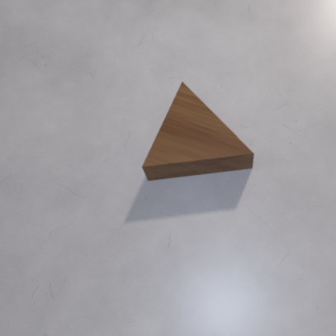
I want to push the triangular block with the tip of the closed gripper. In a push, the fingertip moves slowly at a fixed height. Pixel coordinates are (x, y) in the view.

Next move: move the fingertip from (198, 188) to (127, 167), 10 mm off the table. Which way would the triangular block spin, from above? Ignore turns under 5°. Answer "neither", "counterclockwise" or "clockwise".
clockwise
